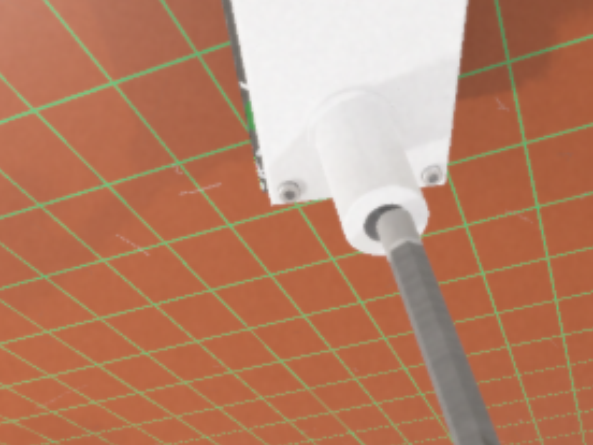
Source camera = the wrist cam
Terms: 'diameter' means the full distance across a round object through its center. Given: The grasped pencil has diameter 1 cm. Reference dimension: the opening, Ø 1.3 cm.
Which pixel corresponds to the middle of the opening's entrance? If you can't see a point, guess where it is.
(387, 223)

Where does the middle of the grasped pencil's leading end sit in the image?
(393, 221)

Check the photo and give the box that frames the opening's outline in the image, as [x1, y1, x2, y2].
[363, 203, 410, 242]

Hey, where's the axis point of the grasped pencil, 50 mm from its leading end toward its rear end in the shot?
(451, 375)

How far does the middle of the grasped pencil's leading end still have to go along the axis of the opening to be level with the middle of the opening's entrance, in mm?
0.2 mm

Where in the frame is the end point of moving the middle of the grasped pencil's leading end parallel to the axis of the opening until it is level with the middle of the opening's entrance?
(393, 220)

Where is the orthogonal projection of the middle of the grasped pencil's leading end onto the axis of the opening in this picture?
(387, 223)

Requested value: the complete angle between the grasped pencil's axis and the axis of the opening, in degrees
0°

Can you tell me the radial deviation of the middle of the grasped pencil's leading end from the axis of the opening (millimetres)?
1.8 mm
